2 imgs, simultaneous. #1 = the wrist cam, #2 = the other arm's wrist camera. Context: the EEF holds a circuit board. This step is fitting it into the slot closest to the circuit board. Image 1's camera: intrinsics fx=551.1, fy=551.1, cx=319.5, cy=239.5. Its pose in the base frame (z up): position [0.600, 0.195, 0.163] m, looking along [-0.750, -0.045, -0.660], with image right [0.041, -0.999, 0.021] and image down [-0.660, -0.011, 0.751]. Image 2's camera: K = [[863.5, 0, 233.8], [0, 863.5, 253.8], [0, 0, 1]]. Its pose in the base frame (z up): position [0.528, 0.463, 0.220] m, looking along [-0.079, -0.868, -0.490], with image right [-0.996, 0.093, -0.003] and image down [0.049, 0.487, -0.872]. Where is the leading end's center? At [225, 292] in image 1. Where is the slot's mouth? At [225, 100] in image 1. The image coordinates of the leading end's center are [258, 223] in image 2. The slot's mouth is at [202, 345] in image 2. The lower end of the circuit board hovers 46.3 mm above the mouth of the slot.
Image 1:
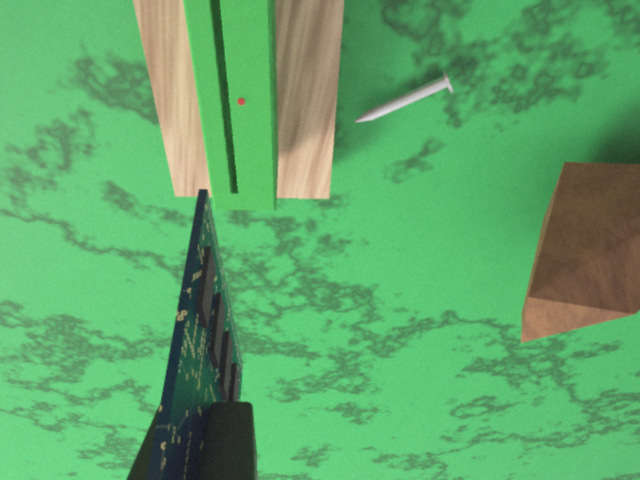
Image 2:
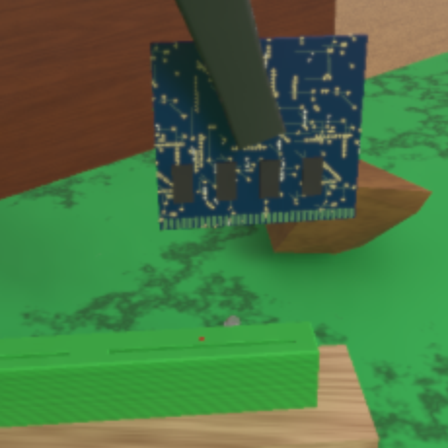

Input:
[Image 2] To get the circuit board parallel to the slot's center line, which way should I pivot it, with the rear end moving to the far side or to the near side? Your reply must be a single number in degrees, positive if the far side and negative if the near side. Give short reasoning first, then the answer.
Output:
If it were straight, the circuit board would be seen about 63° from end-on
It's seen about 63° from end-on
Its rear end leans 63 - 63 = 0°
Answer: 0
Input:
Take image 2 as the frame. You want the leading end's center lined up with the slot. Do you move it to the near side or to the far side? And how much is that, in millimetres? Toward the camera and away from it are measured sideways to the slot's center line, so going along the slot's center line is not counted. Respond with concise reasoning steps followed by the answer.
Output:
Image 2: leading end at [258, 223], slot at [202, 345]
Image 1: leading end at [225, 292], slot at [225, 100]
Let g be the gap along the axis, d the offset away from image 2's camera, and s the offset to the right in image 2
s ≈ 19.3 mm
In image 2 it looks 39.8 mm out along the axis: 0.82 g + 0.58 d - 0.02 s = 39.8
In image 1 it looks 6.7 mm across the axis (right is positive): 0.99 d + 0.13 s = 6.7
Solving: g = 46.0 mm, d = 4.2 mm
Answer: 4.2 mm to the near side
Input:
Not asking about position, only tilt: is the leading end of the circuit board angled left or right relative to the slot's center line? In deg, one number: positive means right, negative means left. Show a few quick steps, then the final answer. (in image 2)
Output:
Leading end at [258, 223]
50 mm back along its center line: [259, 76]
If it were straight, that would be at [259, 76]
The difference has a component of 0.0 px left
At about 3.3 px/mm, that's 0.0 / 3.3 = 0.0 mm
Its rear end leans asin(0.0 / 50) = 0° that way
Answer: 0
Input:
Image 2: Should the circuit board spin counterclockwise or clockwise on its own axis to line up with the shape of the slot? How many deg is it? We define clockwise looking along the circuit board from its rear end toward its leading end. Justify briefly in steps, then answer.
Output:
Across its leading end, its midline runs from [163, 229] to [350, 217]
Matched to the slot, that would run from [163, 227] to [351, 219]
So it's rolled about 2° counterclockwise
Answer: 2 deg clockwise
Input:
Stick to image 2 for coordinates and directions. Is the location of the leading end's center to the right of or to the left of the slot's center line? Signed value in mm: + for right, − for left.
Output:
19.3
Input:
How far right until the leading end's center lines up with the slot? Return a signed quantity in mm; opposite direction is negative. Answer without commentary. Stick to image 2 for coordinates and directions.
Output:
-19.3
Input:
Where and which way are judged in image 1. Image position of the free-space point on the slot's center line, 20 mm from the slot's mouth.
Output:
[217, 150]
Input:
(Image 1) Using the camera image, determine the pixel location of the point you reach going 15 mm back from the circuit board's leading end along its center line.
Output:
[218, 351]
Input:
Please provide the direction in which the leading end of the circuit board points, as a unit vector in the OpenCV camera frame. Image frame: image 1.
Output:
[-0.02, -0.75, 0.66]
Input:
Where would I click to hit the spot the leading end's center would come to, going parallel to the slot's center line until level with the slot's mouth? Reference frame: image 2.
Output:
[256, 338]
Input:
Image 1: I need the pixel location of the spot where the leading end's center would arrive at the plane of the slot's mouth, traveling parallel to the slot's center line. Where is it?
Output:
[240, 159]
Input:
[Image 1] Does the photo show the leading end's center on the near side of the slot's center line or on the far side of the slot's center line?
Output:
Far side
